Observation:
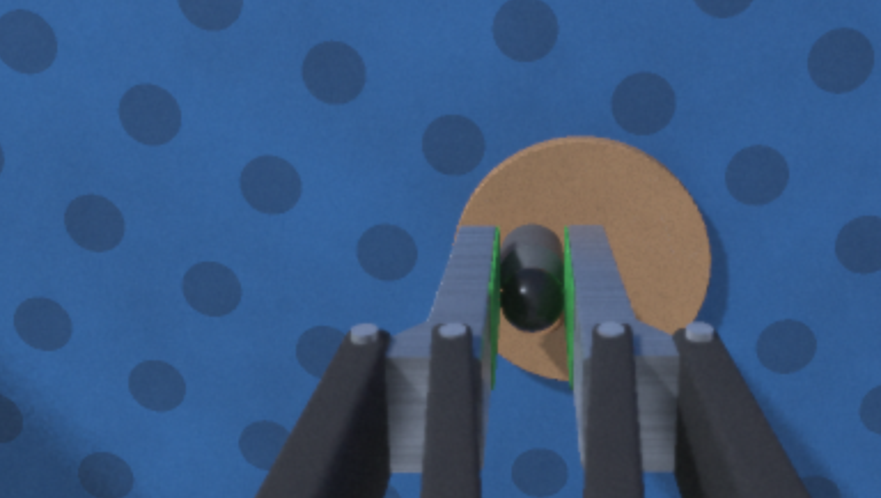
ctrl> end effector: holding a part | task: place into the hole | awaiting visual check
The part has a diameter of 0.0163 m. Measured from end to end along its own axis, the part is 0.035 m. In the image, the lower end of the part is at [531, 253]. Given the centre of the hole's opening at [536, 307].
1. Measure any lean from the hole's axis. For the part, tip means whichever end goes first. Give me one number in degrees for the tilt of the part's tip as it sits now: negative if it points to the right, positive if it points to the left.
+2°
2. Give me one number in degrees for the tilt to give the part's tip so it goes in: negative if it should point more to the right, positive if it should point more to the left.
-2°
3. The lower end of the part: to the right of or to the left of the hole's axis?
Left
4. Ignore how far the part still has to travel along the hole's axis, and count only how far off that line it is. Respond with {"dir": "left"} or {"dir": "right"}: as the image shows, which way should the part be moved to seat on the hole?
{"dir": "right"}
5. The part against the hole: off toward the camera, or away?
toward the camera
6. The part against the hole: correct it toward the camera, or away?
away
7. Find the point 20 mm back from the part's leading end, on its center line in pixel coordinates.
[532, 285]
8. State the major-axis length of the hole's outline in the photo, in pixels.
63
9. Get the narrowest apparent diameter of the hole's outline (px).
58
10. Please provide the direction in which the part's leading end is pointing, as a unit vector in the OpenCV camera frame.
[-0.01, -0.27, 0.96]
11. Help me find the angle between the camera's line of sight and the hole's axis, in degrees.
25
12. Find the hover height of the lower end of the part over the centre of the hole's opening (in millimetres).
3
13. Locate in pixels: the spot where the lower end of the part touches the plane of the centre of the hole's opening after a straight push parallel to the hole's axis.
[532, 248]
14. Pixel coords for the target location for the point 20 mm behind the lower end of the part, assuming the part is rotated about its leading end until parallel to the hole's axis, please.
[528, 284]
